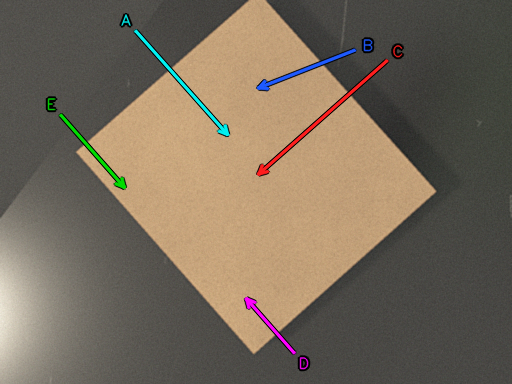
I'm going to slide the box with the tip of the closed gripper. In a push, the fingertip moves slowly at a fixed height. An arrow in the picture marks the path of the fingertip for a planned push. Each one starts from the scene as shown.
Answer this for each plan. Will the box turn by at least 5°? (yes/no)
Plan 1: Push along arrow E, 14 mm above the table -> yes
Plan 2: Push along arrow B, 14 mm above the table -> yes
